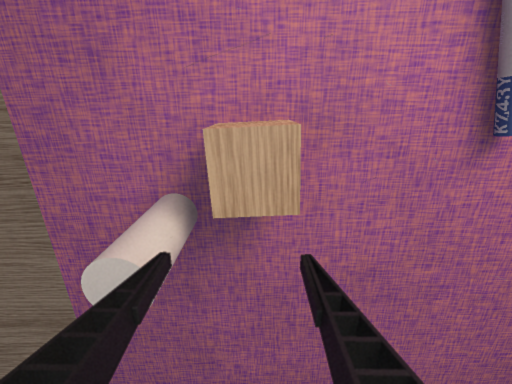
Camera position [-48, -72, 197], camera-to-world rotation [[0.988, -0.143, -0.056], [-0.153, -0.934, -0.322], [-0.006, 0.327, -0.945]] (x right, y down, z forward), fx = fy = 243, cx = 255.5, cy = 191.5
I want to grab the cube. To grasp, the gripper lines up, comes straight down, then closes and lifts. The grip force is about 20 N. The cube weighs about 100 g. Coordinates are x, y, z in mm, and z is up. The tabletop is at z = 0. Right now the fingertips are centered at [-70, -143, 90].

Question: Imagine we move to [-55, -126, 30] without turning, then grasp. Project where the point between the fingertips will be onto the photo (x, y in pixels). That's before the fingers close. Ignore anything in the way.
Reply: [258, 189]

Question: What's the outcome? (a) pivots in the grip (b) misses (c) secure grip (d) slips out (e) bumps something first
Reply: c
